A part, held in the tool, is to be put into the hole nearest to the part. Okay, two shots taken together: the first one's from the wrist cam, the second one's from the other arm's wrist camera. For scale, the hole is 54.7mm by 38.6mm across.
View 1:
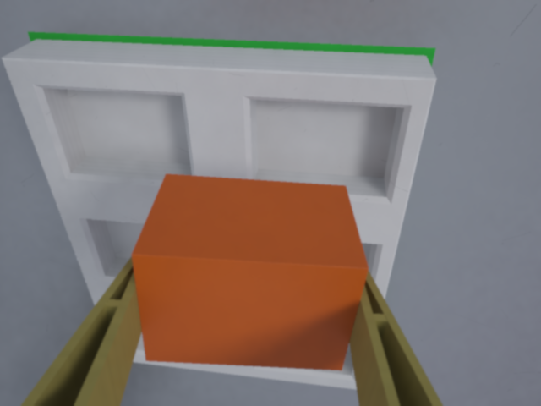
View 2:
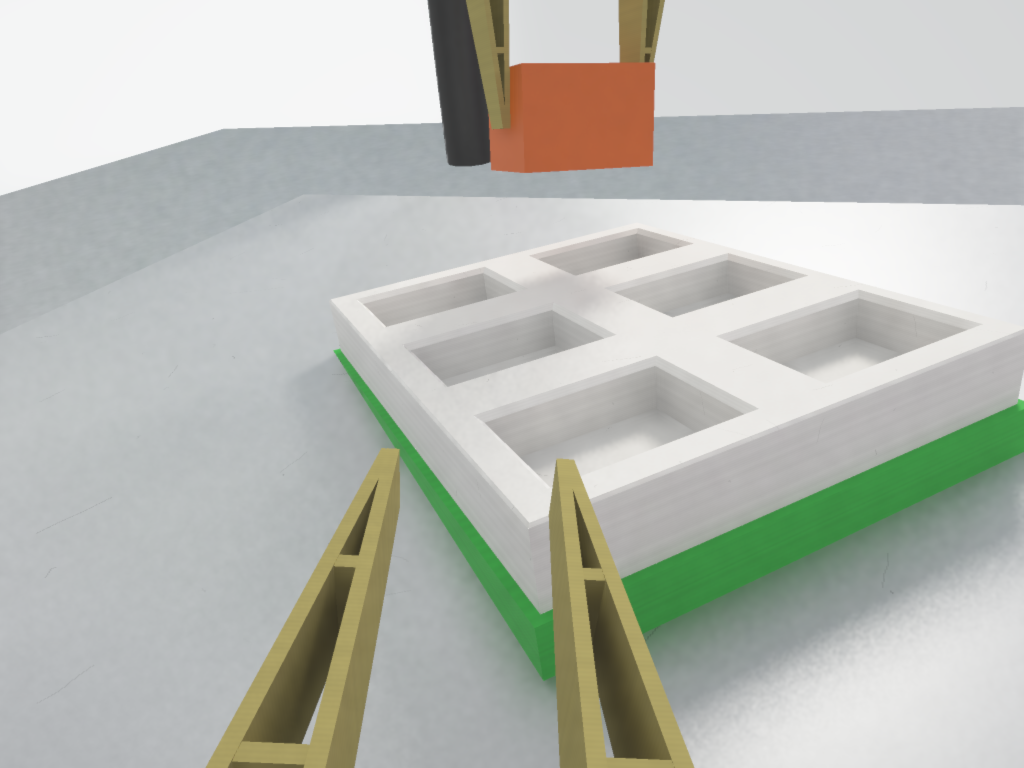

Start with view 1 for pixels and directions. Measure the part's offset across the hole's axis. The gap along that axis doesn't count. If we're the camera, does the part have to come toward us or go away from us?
toward us
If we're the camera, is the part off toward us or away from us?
away from us
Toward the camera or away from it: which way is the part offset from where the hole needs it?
Away
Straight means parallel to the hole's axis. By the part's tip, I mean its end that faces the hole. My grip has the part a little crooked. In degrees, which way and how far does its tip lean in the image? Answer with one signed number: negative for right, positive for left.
7°
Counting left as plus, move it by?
-18.8 mm
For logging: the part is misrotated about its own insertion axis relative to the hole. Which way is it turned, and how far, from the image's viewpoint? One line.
clockwise 4 degrees
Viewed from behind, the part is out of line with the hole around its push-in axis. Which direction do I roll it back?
Counterclockwise
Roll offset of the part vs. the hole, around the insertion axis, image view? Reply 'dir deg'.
cw 4
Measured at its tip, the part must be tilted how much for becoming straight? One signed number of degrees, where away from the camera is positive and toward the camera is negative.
-5°
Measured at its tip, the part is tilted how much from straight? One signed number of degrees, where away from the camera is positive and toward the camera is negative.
+5°
